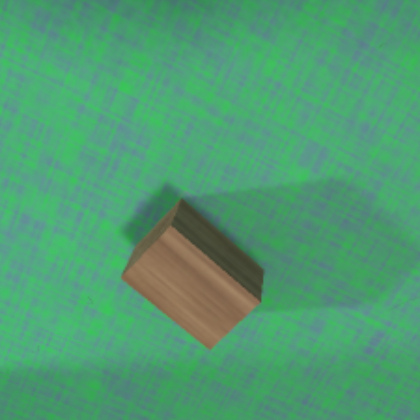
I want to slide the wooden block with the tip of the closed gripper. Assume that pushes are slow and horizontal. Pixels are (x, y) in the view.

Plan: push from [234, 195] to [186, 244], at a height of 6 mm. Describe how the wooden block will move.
It slides, and turns counterclockwise by about 35° (seen from above).
